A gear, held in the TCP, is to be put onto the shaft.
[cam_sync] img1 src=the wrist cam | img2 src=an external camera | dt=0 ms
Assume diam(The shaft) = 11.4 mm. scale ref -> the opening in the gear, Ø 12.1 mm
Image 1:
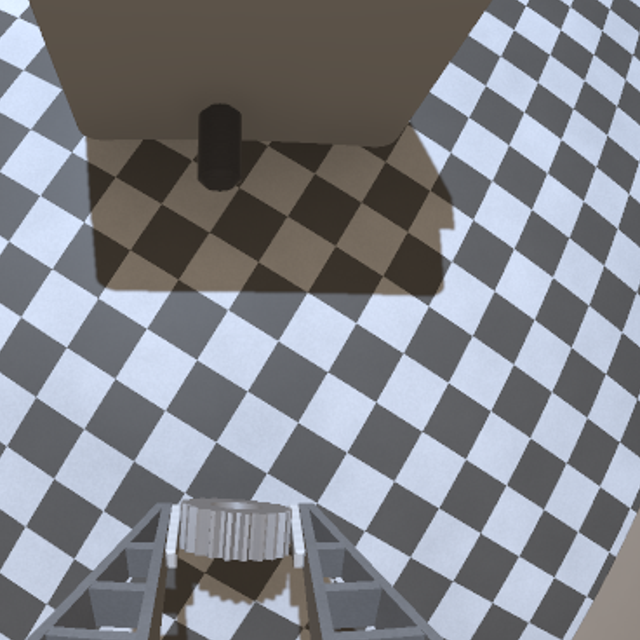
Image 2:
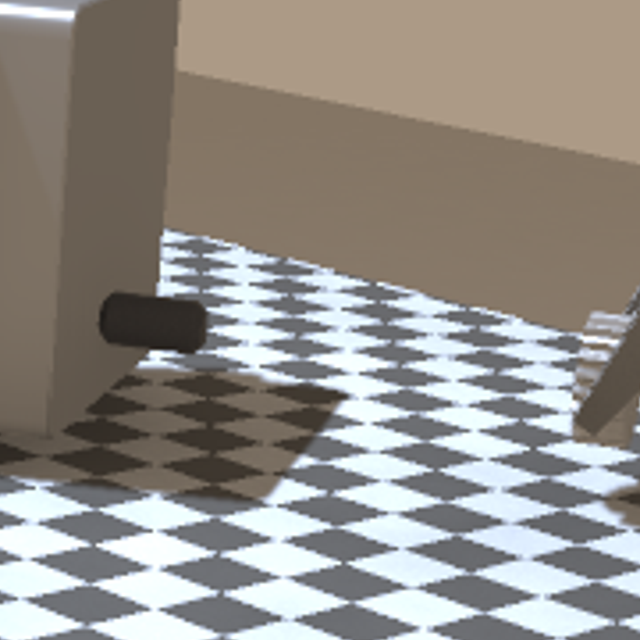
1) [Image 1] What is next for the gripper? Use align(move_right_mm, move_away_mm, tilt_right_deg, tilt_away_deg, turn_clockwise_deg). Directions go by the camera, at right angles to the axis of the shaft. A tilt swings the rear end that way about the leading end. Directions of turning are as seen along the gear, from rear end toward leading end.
align(-4.3, -1.5, 4, 0, 0)
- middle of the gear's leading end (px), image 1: (236, 505)
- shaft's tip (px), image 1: (219, 186)
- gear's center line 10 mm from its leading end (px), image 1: (233, 546)
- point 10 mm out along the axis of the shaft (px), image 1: (219, 223)
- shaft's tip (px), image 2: (204, 329)
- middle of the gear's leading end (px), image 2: (583, 377)
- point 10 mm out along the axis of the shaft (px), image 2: (251, 335)
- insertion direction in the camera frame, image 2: [-0.96, -0.13, 0.25]
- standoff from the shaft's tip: 79 mm
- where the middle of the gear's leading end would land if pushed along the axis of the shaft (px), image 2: (208, 331)
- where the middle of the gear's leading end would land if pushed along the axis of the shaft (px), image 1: (236, 188)
